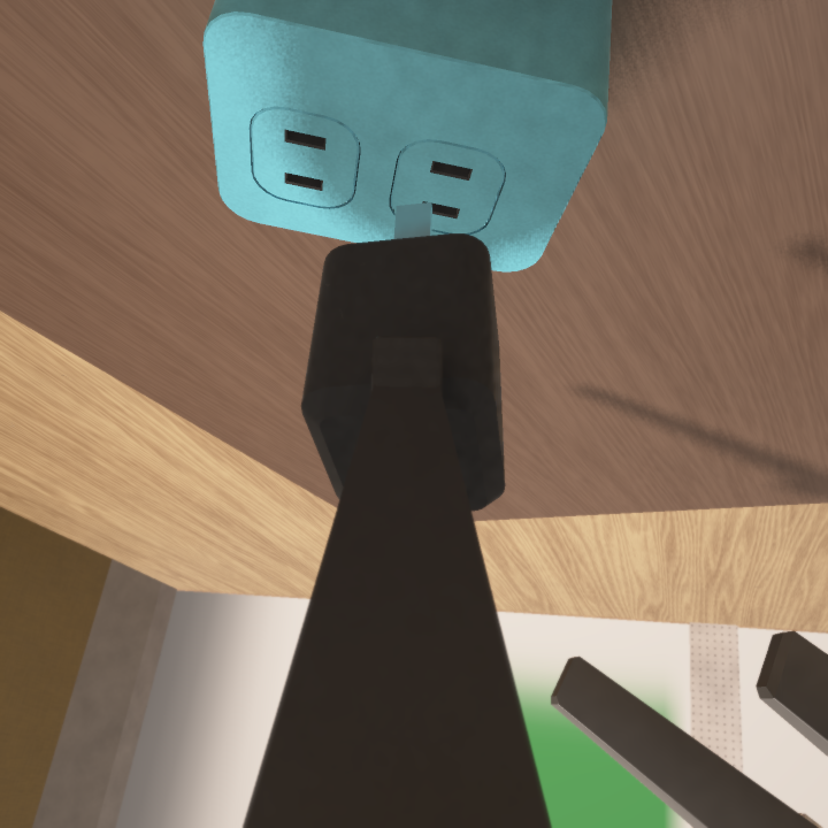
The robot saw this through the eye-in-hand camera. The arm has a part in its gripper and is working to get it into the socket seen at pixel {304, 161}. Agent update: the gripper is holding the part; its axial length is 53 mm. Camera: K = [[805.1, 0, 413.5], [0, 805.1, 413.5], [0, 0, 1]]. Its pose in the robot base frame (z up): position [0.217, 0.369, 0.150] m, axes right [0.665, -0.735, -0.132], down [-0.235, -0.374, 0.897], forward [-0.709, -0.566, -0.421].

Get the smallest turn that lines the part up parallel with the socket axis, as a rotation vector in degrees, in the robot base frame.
[5, -14, 0]
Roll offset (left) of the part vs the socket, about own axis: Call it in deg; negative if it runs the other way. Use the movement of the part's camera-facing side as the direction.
19
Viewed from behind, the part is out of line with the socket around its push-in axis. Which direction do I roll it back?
Clockwise
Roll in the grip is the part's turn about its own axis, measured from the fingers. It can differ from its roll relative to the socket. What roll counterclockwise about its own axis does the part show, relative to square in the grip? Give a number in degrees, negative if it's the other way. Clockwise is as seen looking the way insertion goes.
10
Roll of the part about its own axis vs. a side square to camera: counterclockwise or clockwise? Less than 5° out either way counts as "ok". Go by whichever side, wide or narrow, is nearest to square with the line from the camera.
Counterclockwise
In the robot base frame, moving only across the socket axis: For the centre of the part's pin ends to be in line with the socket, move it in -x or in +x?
-x
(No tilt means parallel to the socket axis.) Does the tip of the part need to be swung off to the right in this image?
Yes.
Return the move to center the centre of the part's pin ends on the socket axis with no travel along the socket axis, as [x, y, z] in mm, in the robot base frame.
[-24.2, 14.5, 0.0]
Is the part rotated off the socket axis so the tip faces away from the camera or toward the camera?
Away
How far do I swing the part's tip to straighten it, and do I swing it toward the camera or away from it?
14°, toward the camera
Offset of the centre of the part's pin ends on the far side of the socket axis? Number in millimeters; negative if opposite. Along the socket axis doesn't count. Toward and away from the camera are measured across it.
-13
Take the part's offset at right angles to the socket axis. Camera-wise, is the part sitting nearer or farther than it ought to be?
nearer
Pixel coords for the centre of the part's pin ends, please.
[419, 234]
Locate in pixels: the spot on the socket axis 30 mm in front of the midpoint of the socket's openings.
[274, 280]
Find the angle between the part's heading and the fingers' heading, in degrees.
17°
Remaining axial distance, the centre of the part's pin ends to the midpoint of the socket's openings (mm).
22 mm
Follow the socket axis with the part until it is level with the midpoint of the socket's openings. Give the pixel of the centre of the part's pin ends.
[433, 146]
